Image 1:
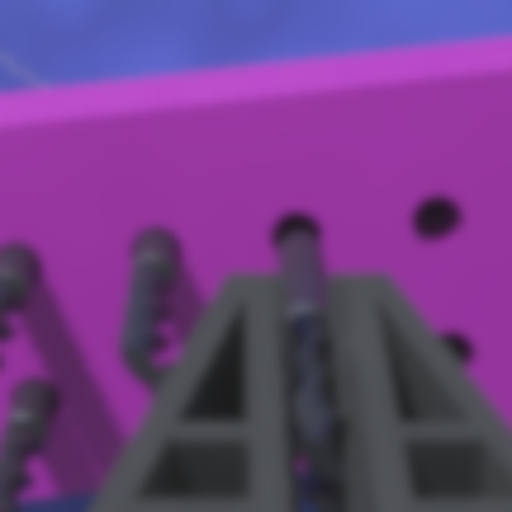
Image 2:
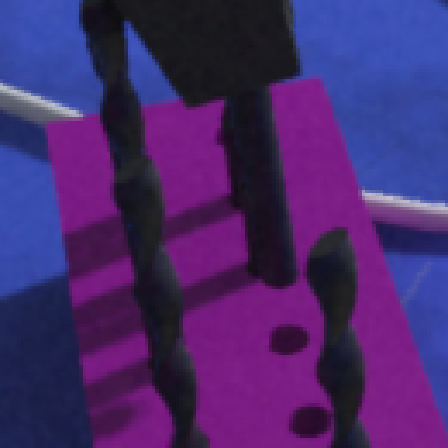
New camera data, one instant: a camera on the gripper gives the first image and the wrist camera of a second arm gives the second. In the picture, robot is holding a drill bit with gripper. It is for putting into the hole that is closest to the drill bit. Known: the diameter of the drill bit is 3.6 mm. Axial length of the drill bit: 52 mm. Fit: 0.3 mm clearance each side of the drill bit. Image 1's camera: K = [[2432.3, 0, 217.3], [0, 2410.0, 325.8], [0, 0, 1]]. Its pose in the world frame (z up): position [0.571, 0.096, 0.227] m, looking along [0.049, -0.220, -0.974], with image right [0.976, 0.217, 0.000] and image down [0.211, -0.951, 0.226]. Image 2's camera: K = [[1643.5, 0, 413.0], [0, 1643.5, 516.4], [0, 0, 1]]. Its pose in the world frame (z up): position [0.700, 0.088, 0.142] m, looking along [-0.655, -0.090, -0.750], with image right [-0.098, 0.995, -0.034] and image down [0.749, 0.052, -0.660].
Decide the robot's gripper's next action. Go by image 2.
It's lined up and straight, so slide it straight in.
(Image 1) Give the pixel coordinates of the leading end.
[300, 254]
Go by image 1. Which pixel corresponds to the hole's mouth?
[296, 236]
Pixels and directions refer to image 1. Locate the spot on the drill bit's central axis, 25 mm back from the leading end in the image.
[309, 338]
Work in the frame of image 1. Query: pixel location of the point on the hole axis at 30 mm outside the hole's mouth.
[310, 318]
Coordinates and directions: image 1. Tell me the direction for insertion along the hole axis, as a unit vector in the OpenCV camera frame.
[0.00, -0.23, 0.97]
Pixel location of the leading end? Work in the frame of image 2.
[280, 279]
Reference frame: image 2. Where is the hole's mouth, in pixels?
[287, 339]
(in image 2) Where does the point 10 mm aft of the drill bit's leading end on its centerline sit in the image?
[266, 191]
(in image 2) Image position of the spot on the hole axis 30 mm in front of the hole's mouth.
[254, 69]
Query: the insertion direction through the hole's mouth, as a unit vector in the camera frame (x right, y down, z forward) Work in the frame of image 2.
[0.03, 0.66, 0.75]
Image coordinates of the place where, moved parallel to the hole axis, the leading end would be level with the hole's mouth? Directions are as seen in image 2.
[288, 340]
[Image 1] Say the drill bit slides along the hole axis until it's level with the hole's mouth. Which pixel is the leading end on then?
[297, 235]
